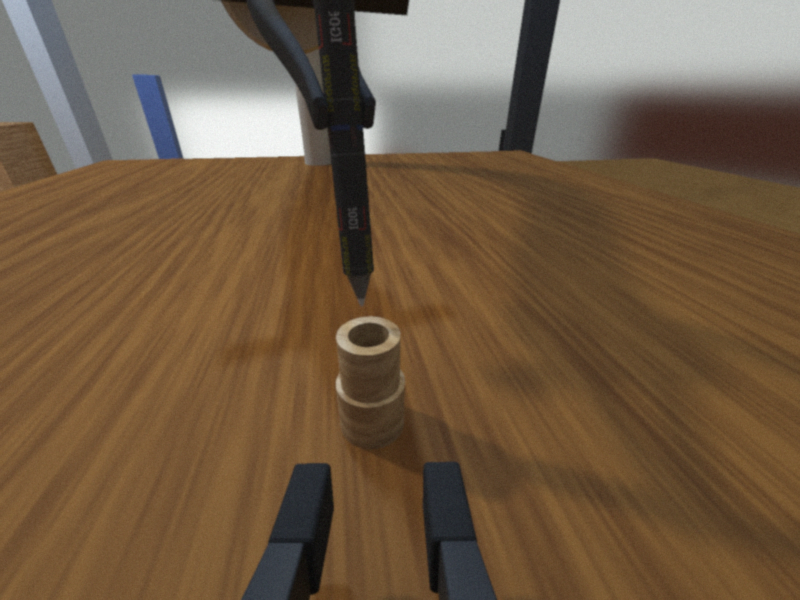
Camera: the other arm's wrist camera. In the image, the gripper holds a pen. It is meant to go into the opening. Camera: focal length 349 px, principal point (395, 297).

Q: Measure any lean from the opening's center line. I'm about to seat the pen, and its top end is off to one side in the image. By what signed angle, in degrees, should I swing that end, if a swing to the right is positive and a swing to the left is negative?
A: 2°

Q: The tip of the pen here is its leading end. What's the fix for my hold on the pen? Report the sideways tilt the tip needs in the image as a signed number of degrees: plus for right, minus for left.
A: -2°

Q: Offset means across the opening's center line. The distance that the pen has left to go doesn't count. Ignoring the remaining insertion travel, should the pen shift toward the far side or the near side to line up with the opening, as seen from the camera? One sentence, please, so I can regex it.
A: It should shift toward the near side.

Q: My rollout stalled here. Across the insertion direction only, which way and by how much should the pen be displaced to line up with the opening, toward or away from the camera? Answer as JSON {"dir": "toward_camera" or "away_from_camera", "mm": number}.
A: {"dir": "toward_camera", "mm": 7.0}

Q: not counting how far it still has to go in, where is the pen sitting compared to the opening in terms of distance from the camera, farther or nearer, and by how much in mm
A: farther, 7.0 mm

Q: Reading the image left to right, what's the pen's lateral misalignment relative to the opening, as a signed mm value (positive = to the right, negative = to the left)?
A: -1.9 mm

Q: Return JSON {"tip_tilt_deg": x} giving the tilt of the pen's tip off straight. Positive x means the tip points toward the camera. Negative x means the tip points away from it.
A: {"tip_tilt_deg": 9}

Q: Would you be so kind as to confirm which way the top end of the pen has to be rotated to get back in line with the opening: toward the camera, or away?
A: Toward

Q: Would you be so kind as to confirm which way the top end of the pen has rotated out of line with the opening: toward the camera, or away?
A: Away
